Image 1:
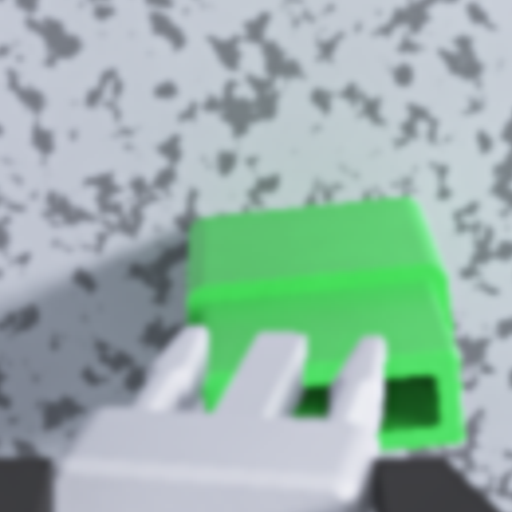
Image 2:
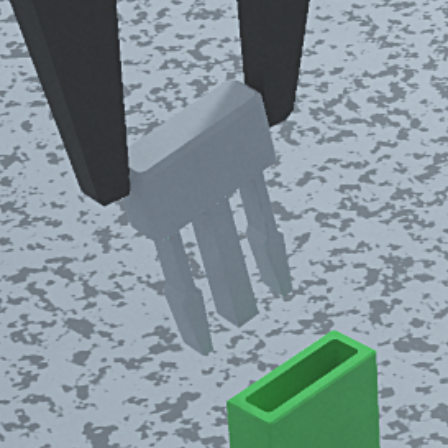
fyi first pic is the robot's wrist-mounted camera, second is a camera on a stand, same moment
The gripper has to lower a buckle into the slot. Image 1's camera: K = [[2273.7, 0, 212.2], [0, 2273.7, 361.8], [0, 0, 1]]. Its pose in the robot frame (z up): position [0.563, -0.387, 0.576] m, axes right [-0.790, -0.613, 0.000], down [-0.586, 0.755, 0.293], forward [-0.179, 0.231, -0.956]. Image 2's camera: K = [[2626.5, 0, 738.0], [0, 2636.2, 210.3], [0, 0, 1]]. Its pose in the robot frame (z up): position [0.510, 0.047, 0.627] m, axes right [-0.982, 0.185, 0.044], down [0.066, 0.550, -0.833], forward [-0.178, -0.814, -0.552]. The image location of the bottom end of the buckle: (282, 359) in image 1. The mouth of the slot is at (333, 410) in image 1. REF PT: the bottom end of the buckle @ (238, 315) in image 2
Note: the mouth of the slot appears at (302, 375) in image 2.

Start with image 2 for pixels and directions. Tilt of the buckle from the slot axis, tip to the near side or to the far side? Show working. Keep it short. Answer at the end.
Tip at (238, 315)
30 mm back along its center line: (204, 189)
If it were straight, that would be at (227, 172)
The difference has a component of 13.0 px to the near side
At about 3.2 px/mm, that's 13.0 / 3.2 = 4.1 mm
Its back end leans asin(4.1 / 30) = 8° that way, so its tip points to the far side
So: Far side
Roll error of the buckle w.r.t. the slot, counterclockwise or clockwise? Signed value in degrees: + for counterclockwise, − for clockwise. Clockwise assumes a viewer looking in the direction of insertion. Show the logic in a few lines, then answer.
Across its tip, its midline runs from (193, 349) to (282, 282)
Matched to the slot, that would run from (197, 351) to (278, 280)
So it's rolled about 6° clockwise
So: -6
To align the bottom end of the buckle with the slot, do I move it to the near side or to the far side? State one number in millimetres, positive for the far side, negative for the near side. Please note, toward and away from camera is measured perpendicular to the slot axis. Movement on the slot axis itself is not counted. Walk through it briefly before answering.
Image 2: tip at (238, 315), slot at (302, 375)
Image 1: tip at (282, 359), slot at (333, 410)
Let g be the gap along the axis, d the offset away from image 2's camera, and s the offset to the right in image 2
s ≈ -10.4 mm
In image 2 it looks 11.2 mm out along the axis: 0.8 g + 0.6 d + 0.01 s = 11.2
In image 1 it looks -6.1 mm out along the axis: 0.32 g - 0.64 d + 0.7 s = -6.1
Solving: g = 11.3 mm, d = 3.8 mm
So: -3.8
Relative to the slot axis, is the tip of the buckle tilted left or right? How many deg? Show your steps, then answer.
Tip at (238, 315)
30 mm back along its center line: (204, 189)
If it were straight, that would be at (227, 172)
The difference has a component of 24.5 px left
At about 6.01 px/mm, that's 24.5 / 6.01 = 4.1 mm
Its back end leans asin(4.1 / 30) = 8° that way, so its tip points right
So: Right, 8°
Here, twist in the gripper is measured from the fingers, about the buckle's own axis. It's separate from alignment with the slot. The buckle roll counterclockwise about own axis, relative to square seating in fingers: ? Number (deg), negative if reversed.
0
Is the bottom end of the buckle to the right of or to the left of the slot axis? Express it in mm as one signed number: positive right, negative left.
-10.4
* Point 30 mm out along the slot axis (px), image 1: (349, 507)
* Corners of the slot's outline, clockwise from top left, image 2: (242, 399), (334, 337), (360, 350), (268, 413)
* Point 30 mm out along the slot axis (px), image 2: (294, 235)
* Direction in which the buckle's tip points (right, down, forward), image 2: [0.07, 0.73, 0.68]
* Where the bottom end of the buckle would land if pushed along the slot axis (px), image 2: (242, 367)
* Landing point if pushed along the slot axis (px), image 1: (279, 328)
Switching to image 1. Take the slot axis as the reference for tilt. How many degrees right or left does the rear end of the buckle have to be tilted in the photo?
11° right.
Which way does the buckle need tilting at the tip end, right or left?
Left
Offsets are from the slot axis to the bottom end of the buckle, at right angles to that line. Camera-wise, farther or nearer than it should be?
Nearer
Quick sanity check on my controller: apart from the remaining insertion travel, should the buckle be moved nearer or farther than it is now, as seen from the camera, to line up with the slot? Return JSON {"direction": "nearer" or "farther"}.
{"direction": "farther"}
